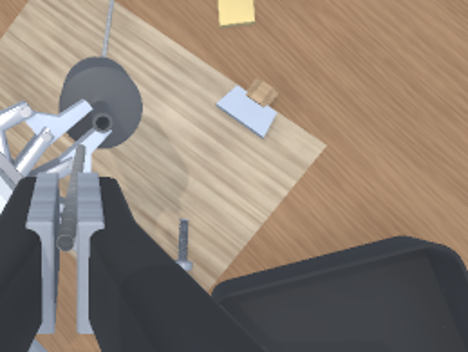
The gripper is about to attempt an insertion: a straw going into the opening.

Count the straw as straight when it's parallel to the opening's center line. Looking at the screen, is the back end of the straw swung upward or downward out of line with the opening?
upward
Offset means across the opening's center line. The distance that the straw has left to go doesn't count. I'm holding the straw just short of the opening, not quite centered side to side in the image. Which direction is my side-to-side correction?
Rightward.
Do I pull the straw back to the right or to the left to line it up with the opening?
right
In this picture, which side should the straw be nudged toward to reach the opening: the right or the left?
It should be nudged toward the right.
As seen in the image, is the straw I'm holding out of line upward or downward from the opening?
downward
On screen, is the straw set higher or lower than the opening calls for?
lower
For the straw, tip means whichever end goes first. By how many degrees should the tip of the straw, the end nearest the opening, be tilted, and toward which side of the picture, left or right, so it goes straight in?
2° to the left
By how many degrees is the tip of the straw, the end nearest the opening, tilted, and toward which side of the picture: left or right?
2° to the right
